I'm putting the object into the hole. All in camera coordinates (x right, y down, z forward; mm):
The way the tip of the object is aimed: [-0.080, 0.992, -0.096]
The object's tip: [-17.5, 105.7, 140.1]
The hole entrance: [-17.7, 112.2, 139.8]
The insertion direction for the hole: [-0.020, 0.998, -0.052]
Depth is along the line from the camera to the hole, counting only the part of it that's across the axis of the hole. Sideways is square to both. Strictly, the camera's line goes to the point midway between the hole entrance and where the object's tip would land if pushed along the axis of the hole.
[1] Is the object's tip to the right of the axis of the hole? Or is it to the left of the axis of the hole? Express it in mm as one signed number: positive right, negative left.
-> 0.0

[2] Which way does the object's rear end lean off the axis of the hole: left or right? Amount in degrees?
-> right, 3.7 degrees

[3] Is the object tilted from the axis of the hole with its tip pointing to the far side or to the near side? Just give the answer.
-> near side
